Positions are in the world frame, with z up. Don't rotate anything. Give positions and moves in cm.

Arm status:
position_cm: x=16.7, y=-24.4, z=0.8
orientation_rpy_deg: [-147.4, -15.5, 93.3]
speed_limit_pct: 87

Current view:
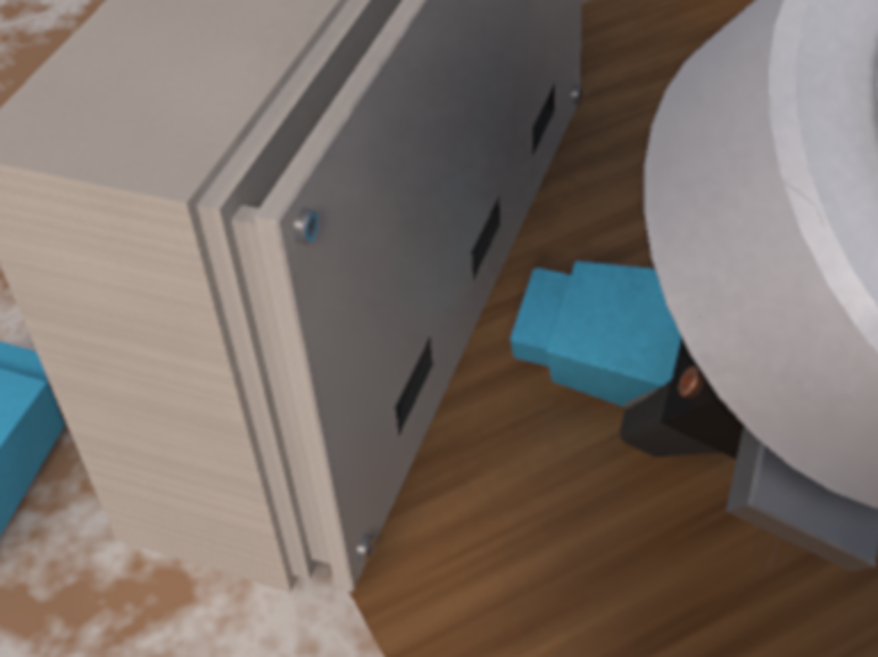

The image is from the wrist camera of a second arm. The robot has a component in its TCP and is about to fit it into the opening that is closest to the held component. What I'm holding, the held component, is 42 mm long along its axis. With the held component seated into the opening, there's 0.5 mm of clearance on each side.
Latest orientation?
[-147.4, -15.5, 93.3]
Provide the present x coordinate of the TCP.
16.7
